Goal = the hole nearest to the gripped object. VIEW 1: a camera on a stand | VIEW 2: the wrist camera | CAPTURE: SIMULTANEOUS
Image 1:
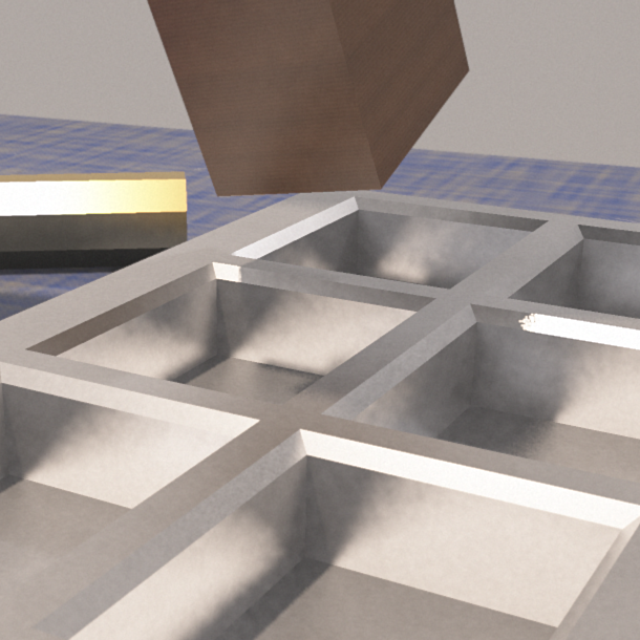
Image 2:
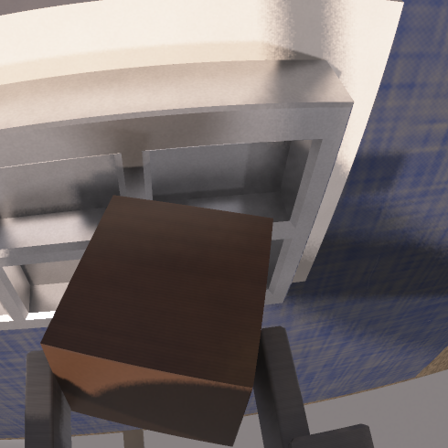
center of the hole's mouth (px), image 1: (395, 236)
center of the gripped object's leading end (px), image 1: (346, 133)
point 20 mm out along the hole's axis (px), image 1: (401, 125)
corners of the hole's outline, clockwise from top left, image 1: (244, 253), (359, 199), (535, 221), (442, 284)
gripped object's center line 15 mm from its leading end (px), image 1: (322, 49)
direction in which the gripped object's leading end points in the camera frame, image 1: [0.31, 0.78, 0.54]
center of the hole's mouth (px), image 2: (230, 194)
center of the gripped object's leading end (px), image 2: (190, 249)
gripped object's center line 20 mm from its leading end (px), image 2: (173, 309)
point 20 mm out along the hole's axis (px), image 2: (244, 249)
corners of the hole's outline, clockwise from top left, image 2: (149, 155), (314, 144), (291, 225), (155, 238)
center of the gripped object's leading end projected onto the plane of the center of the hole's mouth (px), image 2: (180, 191)
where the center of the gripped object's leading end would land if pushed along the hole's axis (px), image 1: (342, 254)
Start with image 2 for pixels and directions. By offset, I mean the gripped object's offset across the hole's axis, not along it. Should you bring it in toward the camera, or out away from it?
Out away from it
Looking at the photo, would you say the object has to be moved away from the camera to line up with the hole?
Yes
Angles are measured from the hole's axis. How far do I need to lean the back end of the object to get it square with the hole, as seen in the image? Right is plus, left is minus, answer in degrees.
17°
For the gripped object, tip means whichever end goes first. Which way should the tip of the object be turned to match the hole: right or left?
Left
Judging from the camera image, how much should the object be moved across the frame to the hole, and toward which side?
14.0 mm toward the right
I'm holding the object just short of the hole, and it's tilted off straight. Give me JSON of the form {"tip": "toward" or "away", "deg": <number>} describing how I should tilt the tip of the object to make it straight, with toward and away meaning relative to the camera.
{"tip": "toward", "deg": 13}
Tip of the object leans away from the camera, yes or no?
Yes
